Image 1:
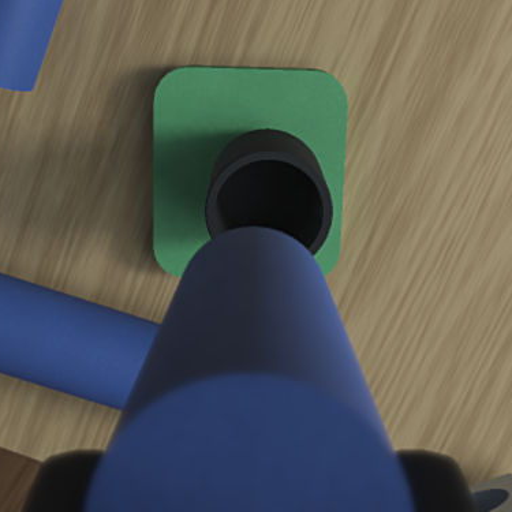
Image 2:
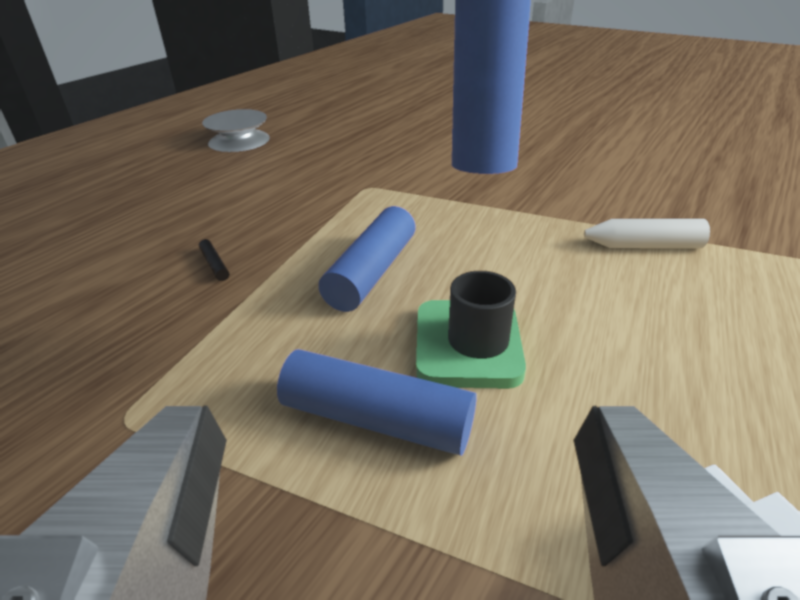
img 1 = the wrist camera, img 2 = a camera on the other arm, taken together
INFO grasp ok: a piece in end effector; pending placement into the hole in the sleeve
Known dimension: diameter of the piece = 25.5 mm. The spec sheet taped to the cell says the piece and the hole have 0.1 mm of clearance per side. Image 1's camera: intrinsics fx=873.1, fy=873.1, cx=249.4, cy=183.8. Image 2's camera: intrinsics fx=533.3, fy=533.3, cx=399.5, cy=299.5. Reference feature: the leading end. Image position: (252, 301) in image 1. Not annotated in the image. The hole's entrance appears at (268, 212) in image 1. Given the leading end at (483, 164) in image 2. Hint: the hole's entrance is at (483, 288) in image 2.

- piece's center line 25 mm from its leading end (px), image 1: (252, 341)
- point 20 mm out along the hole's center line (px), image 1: (271, 236)
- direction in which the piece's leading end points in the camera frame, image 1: [0.01, -0.09, 1.00]
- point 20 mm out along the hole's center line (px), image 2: (486, 251)
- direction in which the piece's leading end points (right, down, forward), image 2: [0.03, 0.87, 0.49]
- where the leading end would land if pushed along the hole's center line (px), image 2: (474, 287)
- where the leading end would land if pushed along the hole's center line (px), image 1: (252, 211)
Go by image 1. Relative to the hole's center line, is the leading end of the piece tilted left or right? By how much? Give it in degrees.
0.4° right
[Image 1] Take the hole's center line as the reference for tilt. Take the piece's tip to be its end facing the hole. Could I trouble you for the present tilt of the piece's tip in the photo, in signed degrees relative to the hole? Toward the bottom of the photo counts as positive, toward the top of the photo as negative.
+7.8°
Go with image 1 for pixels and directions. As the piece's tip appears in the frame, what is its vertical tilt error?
Tip tilted down
